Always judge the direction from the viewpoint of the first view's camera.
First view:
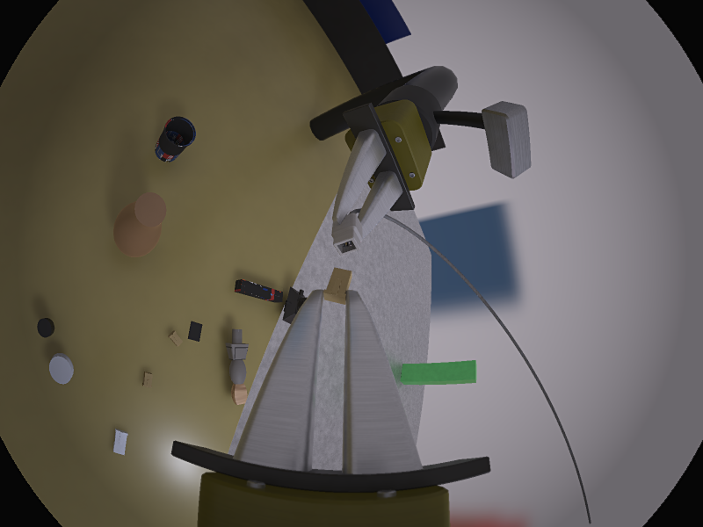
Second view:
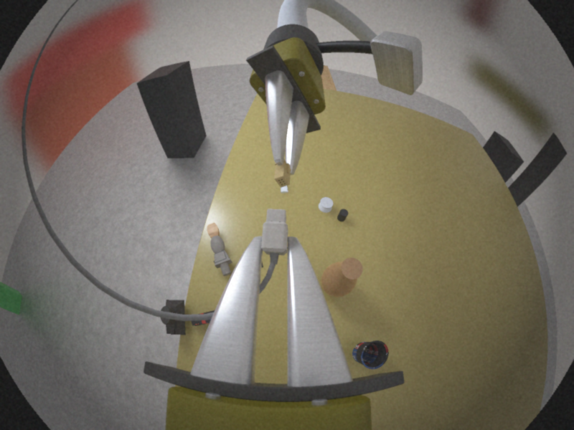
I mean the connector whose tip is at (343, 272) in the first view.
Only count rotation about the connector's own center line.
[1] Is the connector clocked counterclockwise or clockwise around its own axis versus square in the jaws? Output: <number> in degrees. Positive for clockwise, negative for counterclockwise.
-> -0.3
